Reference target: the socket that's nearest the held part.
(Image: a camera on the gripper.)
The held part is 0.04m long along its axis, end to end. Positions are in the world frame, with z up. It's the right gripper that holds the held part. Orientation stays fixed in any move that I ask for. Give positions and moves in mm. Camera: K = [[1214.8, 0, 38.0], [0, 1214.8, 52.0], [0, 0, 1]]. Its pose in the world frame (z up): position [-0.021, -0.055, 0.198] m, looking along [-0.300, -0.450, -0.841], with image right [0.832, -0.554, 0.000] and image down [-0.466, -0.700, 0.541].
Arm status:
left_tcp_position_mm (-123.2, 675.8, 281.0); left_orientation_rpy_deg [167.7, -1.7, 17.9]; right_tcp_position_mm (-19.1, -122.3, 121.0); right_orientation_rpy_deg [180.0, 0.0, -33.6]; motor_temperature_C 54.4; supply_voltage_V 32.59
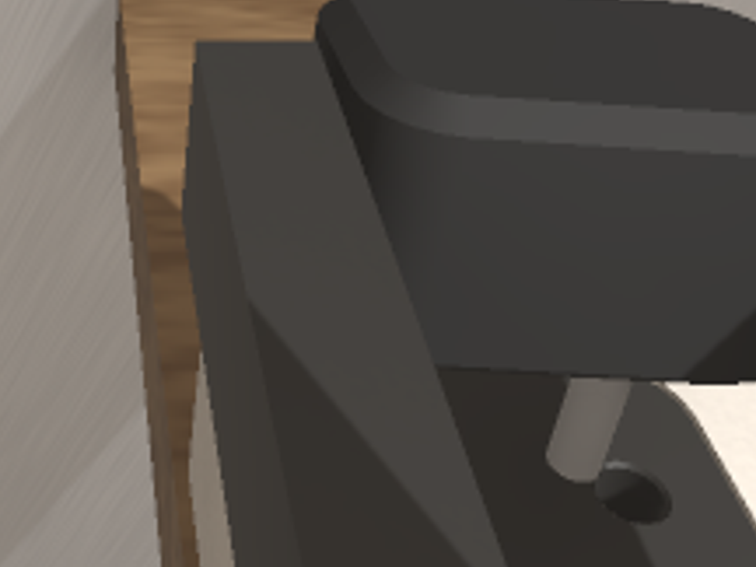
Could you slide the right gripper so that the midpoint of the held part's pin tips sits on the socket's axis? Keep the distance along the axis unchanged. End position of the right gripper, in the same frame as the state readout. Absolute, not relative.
(-14.6, -125.3, 122.0)

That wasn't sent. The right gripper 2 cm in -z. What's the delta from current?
(0.0, 0.0, -20.0)
